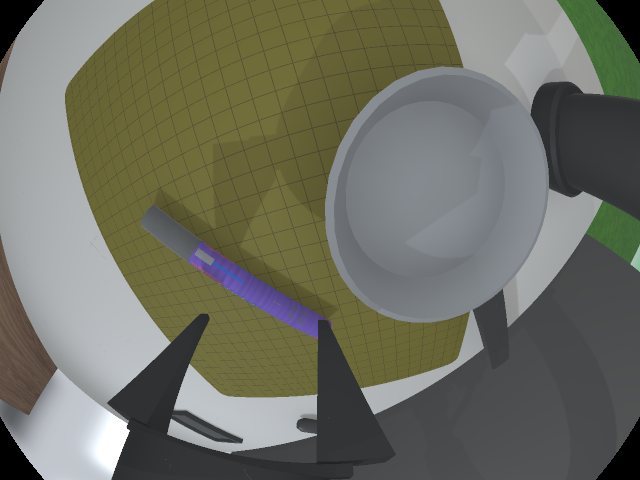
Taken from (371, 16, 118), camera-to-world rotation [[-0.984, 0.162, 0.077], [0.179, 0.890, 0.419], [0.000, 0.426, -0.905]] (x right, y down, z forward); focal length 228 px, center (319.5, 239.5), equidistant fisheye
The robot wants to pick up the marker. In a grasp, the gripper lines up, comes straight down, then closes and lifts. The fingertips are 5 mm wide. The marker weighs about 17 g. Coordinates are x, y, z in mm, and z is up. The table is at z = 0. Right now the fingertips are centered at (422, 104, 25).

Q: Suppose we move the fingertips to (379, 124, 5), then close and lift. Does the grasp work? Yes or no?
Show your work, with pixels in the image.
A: Open fingertips: (286, 313) and (385, 311)
Their height above the table: 5 mm
Way in: a finger hits the marker at (284, 321).
Answer: No

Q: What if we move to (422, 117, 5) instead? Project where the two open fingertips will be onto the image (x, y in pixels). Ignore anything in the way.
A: (226, 310) and (322, 313)

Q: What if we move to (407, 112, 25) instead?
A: (235, 324) and (346, 327)
